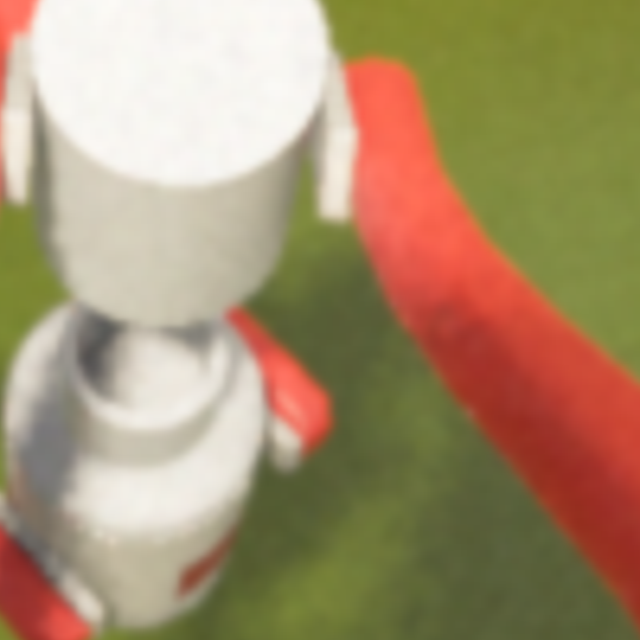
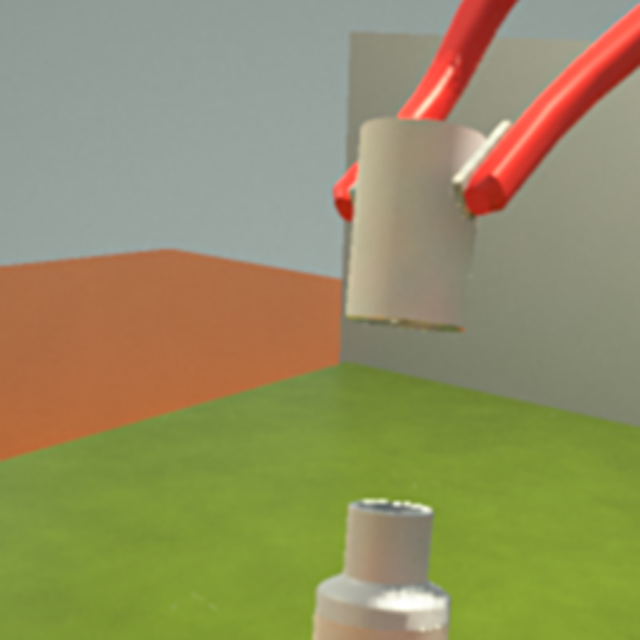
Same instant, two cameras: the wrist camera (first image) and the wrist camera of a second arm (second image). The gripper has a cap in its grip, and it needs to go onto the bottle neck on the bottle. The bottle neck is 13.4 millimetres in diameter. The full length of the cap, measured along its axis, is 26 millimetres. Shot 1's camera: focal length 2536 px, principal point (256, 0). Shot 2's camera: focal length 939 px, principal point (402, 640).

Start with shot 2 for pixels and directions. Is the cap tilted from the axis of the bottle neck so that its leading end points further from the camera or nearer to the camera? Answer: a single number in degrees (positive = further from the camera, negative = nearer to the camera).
0
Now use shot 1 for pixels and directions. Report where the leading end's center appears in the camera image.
(161, 207)
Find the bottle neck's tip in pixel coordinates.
(144, 347)
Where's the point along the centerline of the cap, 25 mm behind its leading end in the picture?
(179, 52)
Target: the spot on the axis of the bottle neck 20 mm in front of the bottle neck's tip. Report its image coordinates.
(157, 251)
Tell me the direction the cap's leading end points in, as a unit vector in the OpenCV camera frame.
[-0.08, 0.45, 0.89]
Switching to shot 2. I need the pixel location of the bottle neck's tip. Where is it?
(391, 507)
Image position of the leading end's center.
(405, 325)
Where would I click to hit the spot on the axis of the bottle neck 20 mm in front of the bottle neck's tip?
(402, 375)
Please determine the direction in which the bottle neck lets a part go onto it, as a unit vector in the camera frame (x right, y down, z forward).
[-0.09, 0.96, 0.27]
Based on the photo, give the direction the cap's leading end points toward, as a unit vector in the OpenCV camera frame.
[-0.10, 0.96, 0.26]
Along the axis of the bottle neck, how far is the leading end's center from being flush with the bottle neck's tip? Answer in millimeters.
27.3 mm
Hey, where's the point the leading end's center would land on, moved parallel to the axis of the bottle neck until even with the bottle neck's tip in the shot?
(390, 507)
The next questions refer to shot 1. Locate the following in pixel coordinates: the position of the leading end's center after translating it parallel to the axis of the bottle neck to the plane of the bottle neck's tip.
(143, 342)
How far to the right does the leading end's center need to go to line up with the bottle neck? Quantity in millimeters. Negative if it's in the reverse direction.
0.1
